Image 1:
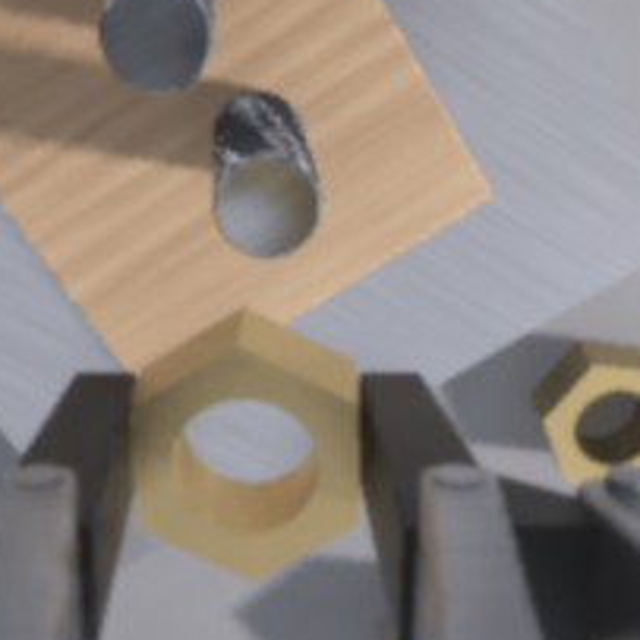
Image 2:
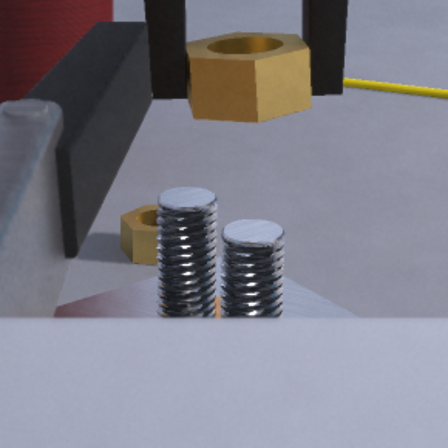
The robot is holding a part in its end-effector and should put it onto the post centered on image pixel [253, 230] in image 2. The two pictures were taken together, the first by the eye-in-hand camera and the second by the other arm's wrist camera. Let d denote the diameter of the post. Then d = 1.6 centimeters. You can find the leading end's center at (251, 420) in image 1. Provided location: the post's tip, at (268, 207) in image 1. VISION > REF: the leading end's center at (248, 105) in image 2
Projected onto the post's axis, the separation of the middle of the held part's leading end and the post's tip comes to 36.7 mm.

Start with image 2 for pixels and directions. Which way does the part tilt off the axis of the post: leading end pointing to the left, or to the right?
right
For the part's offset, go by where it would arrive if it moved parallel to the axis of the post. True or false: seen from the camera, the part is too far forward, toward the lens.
True
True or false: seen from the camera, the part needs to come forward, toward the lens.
False
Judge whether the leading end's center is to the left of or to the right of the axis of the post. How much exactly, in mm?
left, 1.8 mm
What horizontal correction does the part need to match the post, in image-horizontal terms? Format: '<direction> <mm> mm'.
right 1.8 mm
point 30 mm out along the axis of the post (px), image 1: (277, 275)
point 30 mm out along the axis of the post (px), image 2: (256, 112)
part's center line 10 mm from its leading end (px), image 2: (246, 61)
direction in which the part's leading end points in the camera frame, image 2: [0.03, 0.97, 0.25]
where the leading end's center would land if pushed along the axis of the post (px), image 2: (245, 258)
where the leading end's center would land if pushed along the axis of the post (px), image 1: (244, 316)
